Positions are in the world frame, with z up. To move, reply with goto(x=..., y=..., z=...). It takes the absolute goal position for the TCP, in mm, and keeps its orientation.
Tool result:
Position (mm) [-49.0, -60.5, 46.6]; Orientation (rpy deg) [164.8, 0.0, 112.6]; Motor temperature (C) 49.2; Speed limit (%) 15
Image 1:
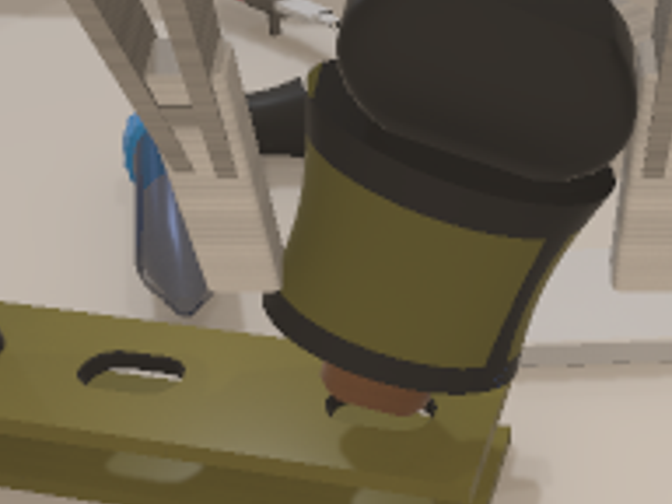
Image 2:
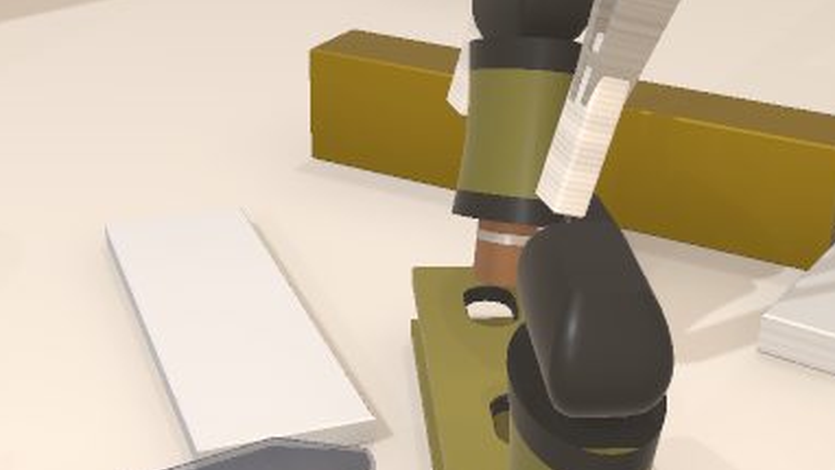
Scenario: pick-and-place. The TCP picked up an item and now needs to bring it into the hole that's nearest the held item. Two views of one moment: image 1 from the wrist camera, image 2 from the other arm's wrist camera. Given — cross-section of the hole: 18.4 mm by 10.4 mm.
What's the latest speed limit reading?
15%
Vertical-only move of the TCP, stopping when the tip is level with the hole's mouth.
goto(x=-49.0, y=-60.5, z=41.1)
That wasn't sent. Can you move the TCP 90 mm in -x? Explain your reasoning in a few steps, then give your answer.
Now at [-49.0, -60.5, 46.6]
Move by [-90.0, 0.0, 0.0]
x: -49.0 - 90.0 = -139.0
y: -60.5 + 0.0 = -60.5
z: 46.6 + 0.0 = 46.6
So: goto(x=-139.0, y=-60.5, z=46.6)
